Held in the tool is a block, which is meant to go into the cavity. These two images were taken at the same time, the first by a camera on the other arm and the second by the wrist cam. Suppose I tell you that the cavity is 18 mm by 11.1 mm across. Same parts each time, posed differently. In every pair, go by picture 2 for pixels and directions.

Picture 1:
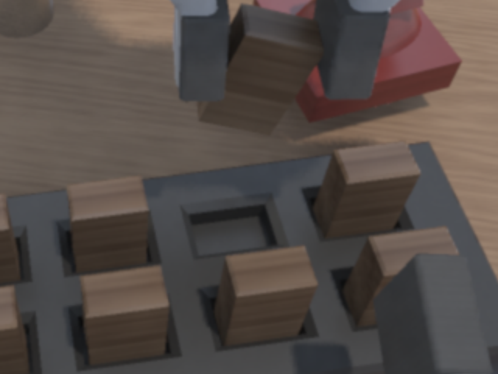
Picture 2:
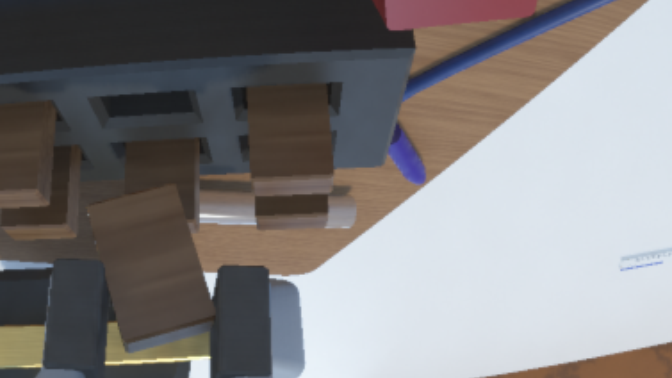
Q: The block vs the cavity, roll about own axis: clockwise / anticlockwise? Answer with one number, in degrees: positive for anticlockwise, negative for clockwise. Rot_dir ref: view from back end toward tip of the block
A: -10
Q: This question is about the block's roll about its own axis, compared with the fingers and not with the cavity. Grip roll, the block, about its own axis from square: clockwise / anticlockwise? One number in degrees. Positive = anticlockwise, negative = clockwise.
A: 0
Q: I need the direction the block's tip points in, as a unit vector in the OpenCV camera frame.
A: [-0.28, -0.88, 0.39]

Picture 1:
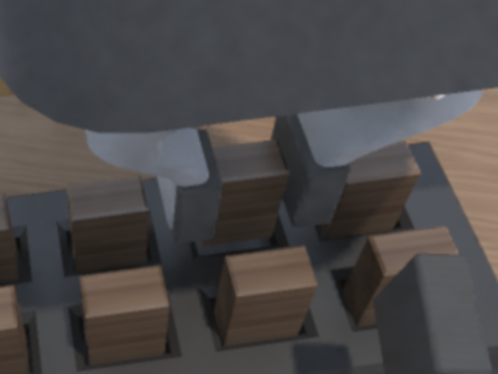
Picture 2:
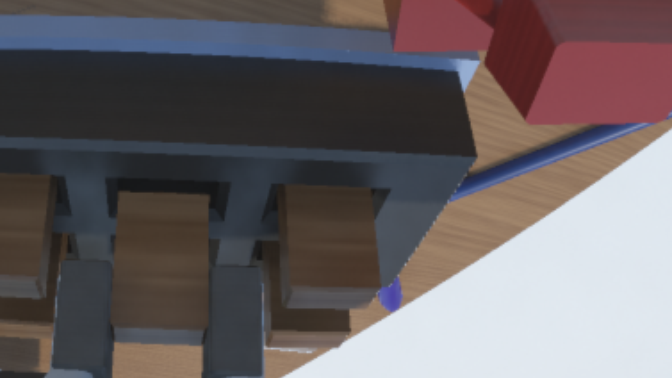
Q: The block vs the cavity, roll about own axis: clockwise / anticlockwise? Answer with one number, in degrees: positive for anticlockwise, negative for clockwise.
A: 0
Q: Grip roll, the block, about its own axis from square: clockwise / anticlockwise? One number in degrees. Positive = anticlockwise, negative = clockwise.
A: 0
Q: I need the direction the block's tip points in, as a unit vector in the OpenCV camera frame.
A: [0.03, -0.86, 0.50]

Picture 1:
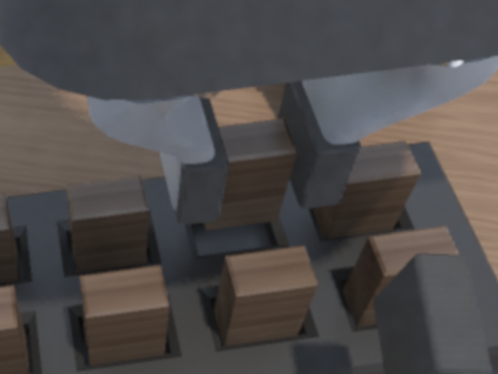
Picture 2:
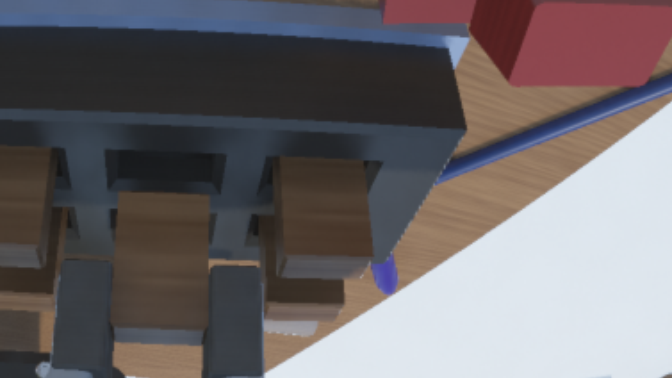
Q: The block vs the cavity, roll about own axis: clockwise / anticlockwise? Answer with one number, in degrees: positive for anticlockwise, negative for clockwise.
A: 0
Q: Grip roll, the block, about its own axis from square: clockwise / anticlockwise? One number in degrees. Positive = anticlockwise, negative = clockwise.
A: 0
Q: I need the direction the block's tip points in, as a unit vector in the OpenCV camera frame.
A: [0.03, -0.86, 0.50]

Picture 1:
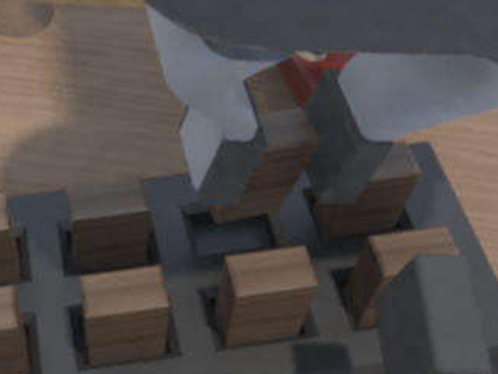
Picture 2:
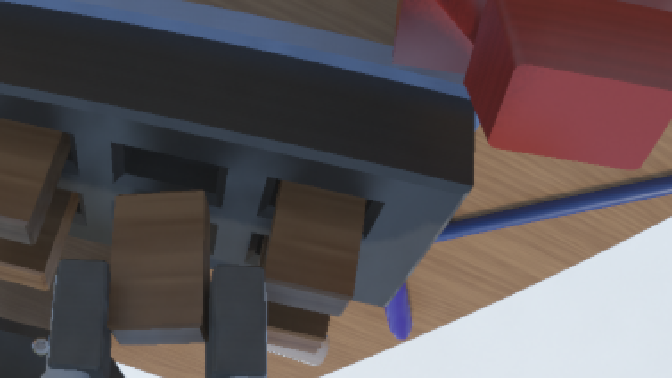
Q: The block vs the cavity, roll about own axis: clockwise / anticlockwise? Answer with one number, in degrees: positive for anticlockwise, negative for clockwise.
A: 11
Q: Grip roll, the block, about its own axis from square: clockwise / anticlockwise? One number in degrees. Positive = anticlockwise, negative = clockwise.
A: 11
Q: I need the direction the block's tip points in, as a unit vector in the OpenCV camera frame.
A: [0.03, -0.86, 0.50]

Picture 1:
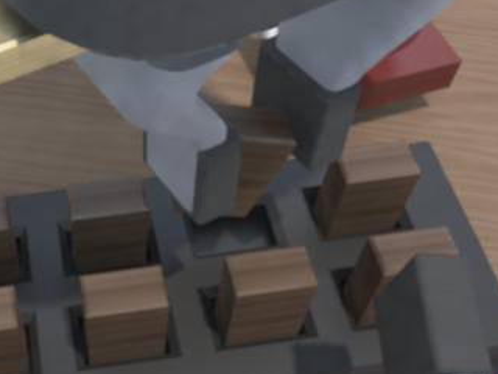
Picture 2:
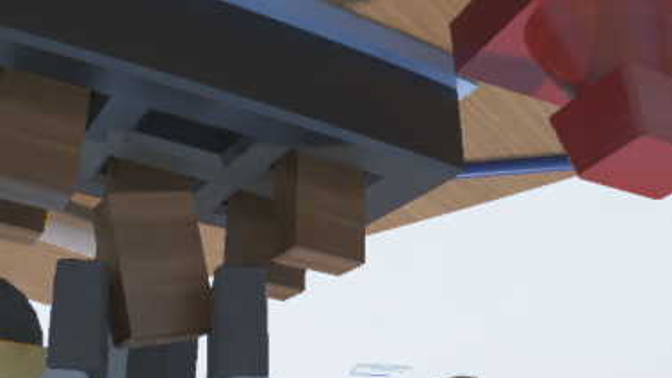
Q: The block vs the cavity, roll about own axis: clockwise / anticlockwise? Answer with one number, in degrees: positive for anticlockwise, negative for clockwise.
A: -2
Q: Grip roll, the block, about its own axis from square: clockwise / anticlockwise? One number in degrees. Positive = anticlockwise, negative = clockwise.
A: -23
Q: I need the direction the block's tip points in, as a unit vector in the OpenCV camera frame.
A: [-0.18, -0.94, 0.30]

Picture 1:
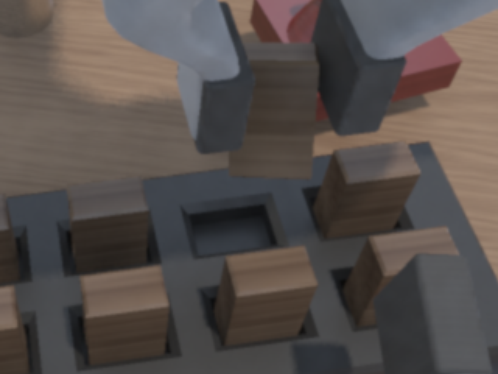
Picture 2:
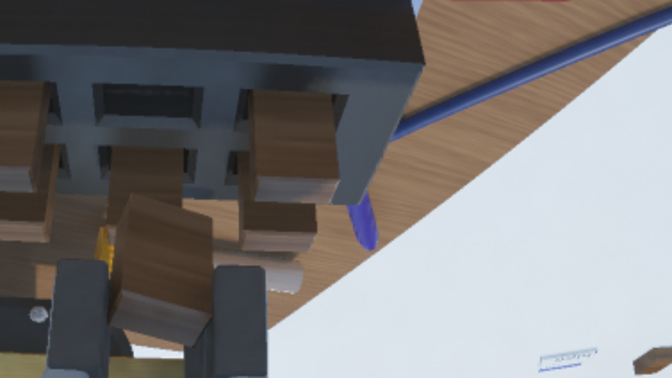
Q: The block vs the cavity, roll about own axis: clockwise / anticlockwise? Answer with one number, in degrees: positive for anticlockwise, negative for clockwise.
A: -18
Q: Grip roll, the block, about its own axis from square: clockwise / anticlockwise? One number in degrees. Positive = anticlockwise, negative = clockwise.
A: -18
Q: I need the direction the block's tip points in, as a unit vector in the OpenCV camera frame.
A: [0.03, -0.62, 0.78]
